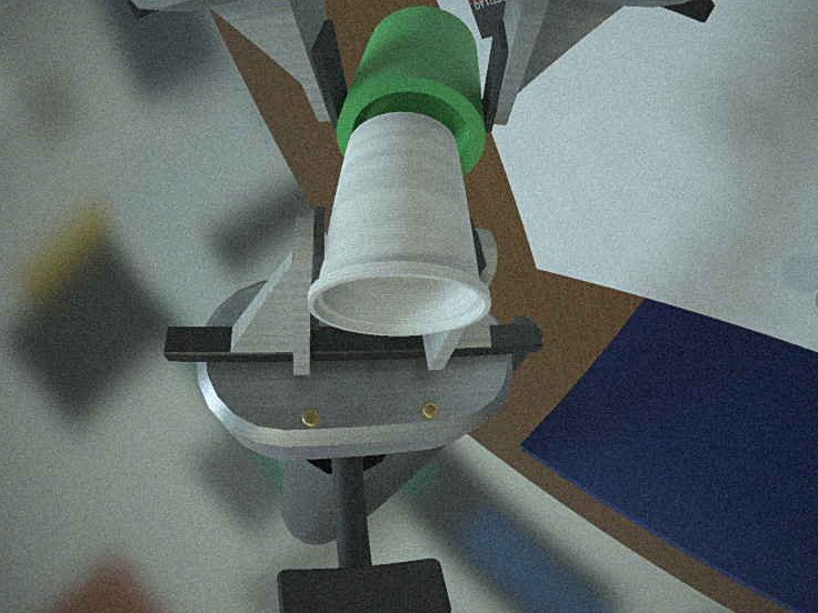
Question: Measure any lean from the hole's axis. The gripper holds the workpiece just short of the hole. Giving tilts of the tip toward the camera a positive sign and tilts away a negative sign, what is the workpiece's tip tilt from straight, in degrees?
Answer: +6.0°
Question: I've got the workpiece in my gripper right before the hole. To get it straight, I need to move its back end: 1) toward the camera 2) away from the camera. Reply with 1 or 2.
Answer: 1
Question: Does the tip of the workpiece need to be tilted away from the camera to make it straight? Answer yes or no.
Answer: yes
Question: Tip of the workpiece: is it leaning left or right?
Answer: Left.
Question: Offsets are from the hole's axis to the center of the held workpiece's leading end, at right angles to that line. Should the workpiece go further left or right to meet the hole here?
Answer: right
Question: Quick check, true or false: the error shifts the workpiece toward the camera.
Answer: True
